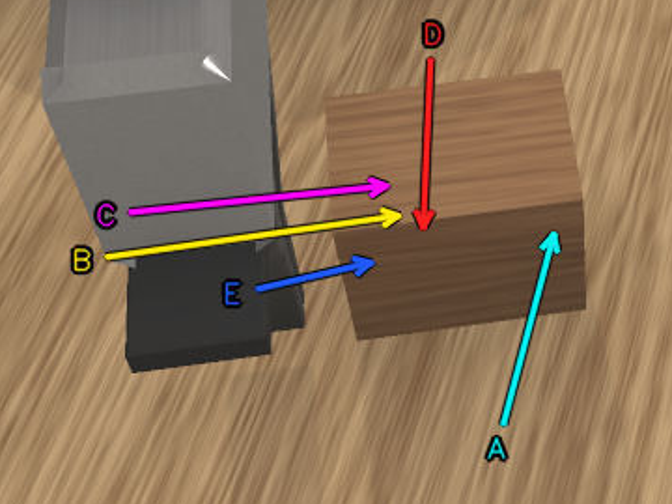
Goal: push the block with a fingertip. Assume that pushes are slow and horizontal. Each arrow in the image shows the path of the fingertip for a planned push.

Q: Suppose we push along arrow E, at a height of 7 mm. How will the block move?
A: It slides along with almost no turn.
